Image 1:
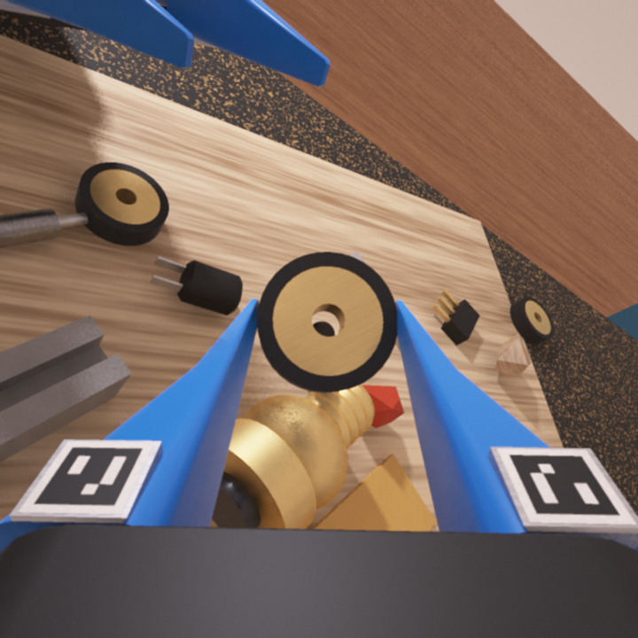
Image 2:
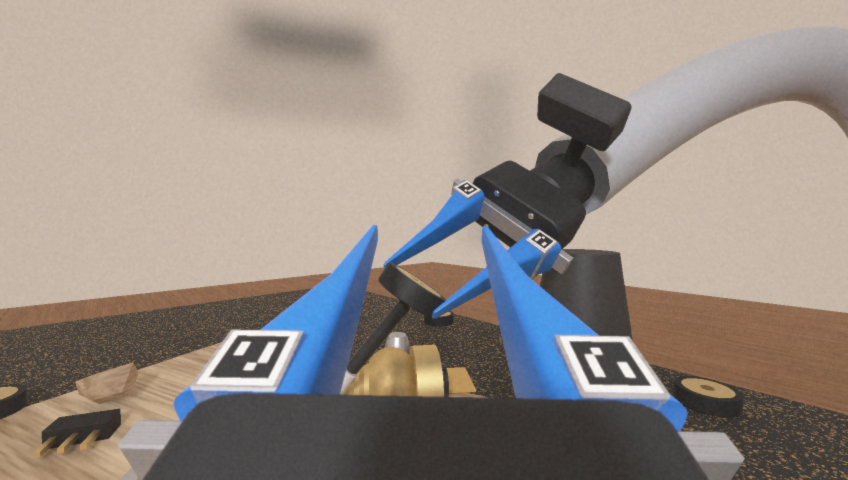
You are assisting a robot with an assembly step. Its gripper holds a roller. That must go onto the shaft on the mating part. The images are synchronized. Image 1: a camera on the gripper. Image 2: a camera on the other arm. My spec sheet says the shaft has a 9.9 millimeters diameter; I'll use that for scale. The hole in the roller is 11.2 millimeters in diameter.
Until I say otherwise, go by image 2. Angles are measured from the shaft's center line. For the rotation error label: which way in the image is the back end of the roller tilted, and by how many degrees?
Left, 5.6°
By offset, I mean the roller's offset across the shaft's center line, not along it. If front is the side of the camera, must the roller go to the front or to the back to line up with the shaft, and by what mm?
To the back, 1.6 mm.
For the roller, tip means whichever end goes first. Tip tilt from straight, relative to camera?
3.1° toward the camera.
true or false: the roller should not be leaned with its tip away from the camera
false
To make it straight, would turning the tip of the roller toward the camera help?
No
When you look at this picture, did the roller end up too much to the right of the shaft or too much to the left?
left
